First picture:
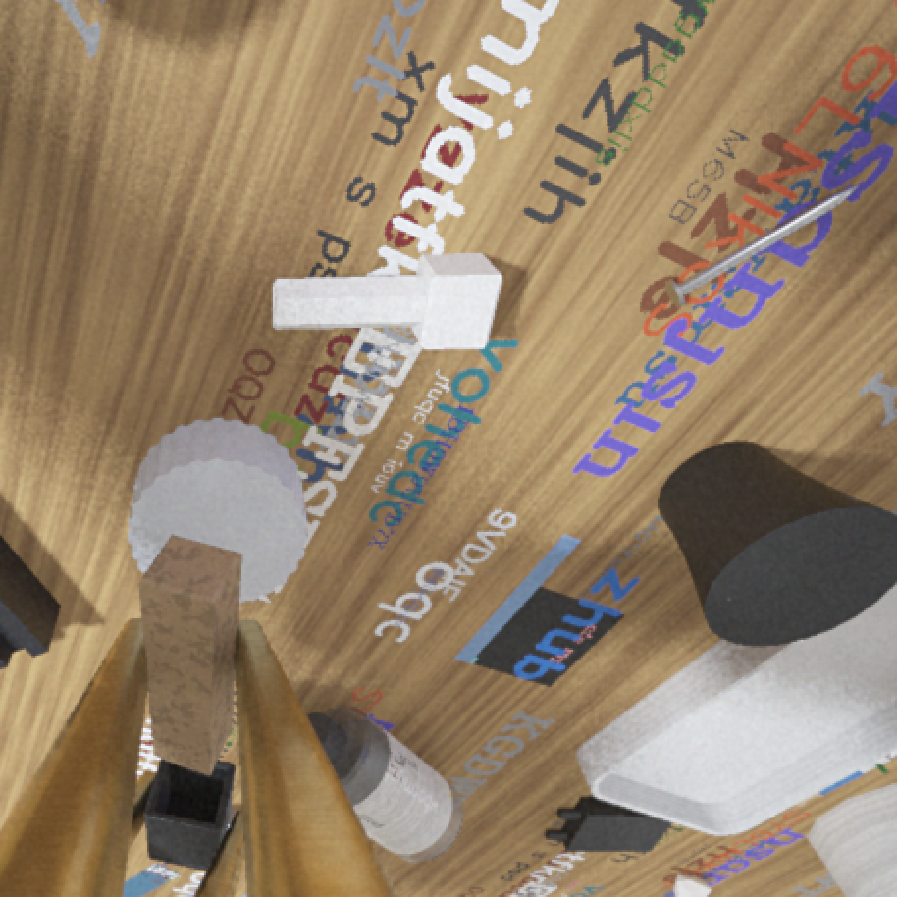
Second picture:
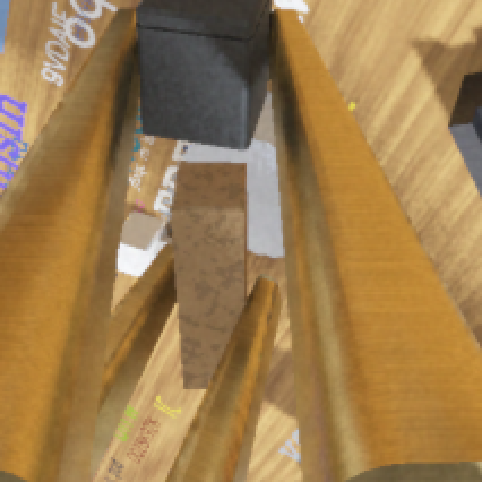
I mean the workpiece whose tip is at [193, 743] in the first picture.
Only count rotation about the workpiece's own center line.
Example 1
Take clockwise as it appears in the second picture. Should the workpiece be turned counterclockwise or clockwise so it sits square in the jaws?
Clockwise

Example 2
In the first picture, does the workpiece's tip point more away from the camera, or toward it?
Away

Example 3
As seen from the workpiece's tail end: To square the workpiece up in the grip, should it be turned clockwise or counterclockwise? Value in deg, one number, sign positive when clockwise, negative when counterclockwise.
-22
